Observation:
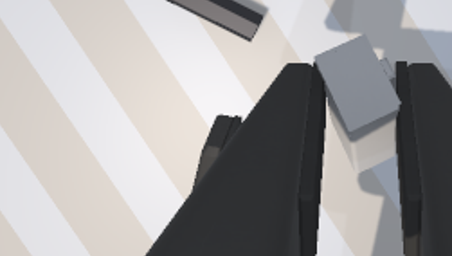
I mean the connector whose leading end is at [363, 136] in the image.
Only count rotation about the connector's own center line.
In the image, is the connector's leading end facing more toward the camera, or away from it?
Away

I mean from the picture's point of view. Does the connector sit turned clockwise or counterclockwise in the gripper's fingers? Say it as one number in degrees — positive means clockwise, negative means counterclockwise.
-25
